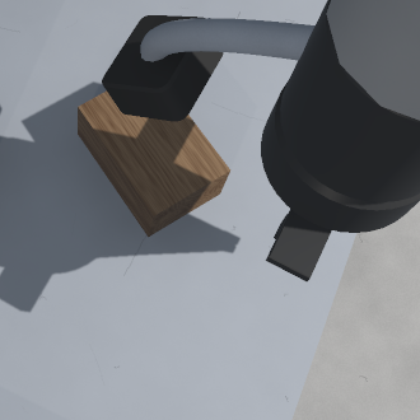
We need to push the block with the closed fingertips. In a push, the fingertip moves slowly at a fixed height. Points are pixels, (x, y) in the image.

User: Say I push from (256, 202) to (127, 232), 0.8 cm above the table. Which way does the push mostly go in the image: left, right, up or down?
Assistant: left

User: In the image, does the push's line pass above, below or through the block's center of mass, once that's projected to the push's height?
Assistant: Below it

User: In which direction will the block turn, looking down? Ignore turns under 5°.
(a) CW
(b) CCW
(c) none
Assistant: a
